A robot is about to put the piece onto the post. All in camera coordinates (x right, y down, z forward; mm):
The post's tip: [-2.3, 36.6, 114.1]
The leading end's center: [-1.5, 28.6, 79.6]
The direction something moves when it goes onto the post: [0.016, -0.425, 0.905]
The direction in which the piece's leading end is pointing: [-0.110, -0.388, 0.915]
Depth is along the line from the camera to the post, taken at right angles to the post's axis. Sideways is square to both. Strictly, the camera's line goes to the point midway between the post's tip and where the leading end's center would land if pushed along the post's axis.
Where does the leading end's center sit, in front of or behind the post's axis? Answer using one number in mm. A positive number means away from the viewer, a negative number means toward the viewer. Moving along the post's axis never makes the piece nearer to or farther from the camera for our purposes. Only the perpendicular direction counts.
-22

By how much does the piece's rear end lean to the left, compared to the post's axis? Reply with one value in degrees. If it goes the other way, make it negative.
-7.1

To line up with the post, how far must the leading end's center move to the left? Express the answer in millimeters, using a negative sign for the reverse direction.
0

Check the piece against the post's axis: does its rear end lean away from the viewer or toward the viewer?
Toward
